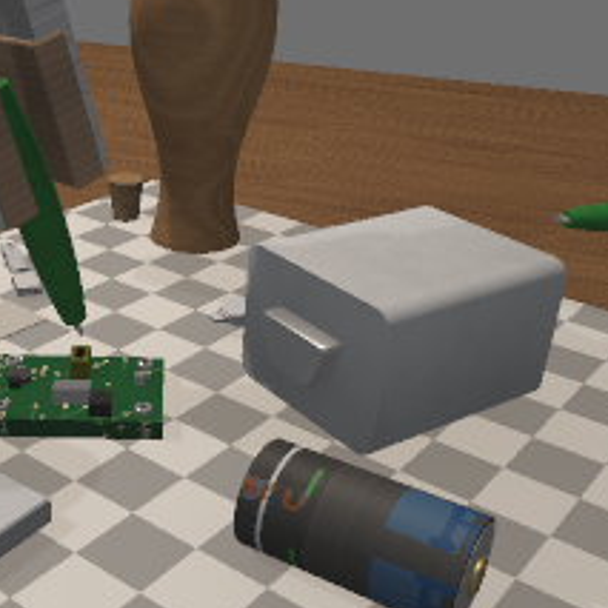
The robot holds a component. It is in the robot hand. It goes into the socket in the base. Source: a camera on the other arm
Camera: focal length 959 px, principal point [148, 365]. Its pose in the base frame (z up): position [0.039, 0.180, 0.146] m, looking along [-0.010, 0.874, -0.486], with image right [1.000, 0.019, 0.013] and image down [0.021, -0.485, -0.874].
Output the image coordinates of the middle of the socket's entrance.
[80, 352]

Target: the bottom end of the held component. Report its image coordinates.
[79, 333]

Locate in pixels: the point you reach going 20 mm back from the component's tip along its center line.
[59, 275]

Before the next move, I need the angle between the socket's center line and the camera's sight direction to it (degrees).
62

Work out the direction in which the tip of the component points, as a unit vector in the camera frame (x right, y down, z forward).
[0.23, 0.77, 0.59]

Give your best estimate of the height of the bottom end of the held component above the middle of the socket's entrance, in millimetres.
8.2

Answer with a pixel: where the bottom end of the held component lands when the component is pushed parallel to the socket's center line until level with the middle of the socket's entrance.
[80, 359]

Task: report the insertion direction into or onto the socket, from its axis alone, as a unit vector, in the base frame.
[0.00, 0.00, -1.00]

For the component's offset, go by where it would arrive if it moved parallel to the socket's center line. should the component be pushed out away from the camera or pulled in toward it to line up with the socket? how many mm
pushed out away from the camera, 3.9 mm

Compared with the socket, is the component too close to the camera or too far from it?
Too close

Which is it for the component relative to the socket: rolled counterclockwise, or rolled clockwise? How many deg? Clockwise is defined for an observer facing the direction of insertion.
Can't tell exactly from this view: somewhere between 11° clockwise and 57° counterclockwise. A closer look or another angle would help.

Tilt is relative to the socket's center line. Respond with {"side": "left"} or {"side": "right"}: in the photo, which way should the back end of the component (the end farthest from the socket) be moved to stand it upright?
{"side": "right"}

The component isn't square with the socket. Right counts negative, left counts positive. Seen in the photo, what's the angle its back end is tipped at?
15°

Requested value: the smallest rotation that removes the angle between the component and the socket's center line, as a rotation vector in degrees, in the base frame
[-8, 14, 0]

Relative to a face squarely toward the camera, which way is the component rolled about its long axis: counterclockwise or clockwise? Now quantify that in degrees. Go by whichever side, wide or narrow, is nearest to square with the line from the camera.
Hard to tell from this view: probably between 47° clockwise and 21° counterclockwise. A closer look or another angle would help.

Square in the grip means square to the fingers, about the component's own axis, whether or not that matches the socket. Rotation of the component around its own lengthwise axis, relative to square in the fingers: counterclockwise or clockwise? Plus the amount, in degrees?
Can't tell exactly from this view: somewhere between 50° clockwise and 18° counterclockwise. A closer look or another angle would help.

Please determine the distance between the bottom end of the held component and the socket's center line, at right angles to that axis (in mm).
3.9
